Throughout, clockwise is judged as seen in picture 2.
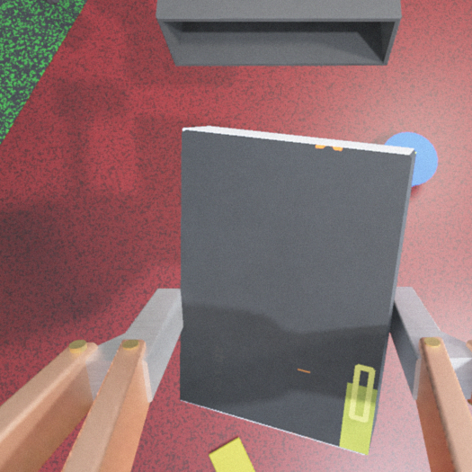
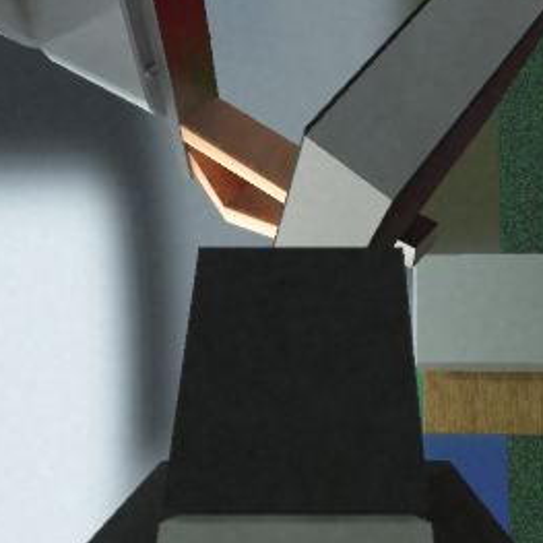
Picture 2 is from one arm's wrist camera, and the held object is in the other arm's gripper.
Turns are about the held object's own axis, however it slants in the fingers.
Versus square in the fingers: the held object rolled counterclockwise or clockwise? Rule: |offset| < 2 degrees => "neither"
clockwise

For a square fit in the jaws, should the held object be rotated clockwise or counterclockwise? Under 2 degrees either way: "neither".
counterclockwise
